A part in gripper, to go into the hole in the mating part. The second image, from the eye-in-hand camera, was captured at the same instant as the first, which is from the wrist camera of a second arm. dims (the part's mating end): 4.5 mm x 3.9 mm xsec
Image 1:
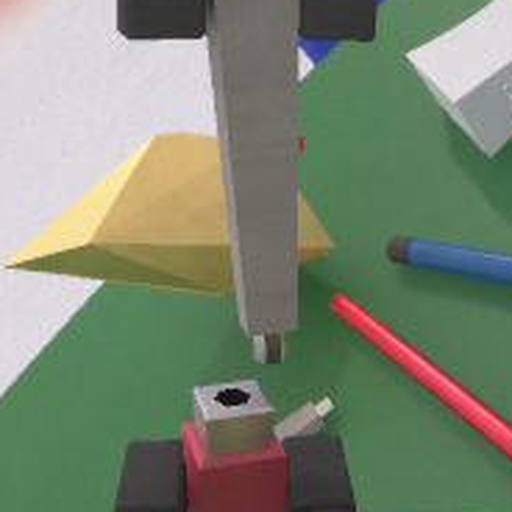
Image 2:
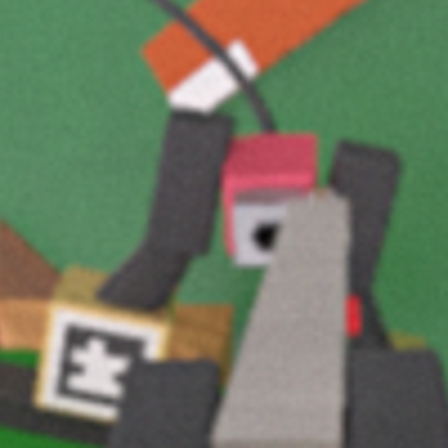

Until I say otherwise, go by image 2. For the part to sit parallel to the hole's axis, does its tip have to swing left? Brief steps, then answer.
Tip at (321, 202)
50 mm back along its center line: (288, 408)
If it were straight, that would be at (321, 408)
The difference has a component of 32.4 px left
At about 10.7 px/mm, that's 32.4 / 10.7 = 3.0 mm
Its back end leans asin(3.0 / 50) = 3° that way, so its tip points right
So: Yes
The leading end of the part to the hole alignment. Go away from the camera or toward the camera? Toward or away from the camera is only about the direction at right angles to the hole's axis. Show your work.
Image 2: tip at (321, 202), hole at (269, 236)
Image 1: tip at (270, 357), hole at (232, 397)
Let g be the gap along the axis, d the offset away from image 2's camera, and s the offset to the right in image 2
s ≈ 6.5 mm
In image 2 it looks -4.9 mm out along the axis: 0.41 g + 0.91 d - 0.04 s = -4.9
In image 1 it looks 5.5 mm out along the axis: 0.86 g - 0.51 d + 0.08 s = 5.5
Solving: g = 2.2 mm, d = -6.1 mm
So: Away
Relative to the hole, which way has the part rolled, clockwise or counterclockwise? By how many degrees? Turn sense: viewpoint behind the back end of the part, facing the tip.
Can't tell exactly from this view: somewhere between 19 degrees clockwise and 15 degrees counterclockwise. I'd look again from closer, or from another side.
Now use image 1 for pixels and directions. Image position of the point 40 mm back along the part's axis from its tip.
(253, 76)
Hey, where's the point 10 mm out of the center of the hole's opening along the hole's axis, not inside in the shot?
(231, 331)
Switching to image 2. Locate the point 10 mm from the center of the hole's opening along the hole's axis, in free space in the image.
(266, 269)
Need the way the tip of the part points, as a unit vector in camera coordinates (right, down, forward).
[0.05, -0.43, 0.90]
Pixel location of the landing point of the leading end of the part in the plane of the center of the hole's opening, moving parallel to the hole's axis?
(321, 195)
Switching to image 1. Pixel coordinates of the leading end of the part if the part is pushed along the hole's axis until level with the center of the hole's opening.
(270, 371)
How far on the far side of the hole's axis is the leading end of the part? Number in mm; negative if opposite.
+7.2
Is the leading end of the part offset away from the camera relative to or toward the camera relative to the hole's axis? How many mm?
Away, 7.2 mm
